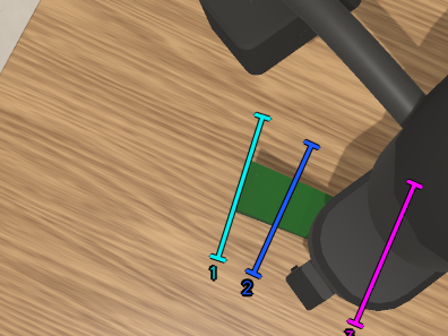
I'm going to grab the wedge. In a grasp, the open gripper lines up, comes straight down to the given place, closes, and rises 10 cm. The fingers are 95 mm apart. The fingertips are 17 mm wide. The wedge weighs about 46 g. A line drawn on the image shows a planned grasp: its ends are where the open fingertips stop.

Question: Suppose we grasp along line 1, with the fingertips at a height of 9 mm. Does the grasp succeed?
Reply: Yes
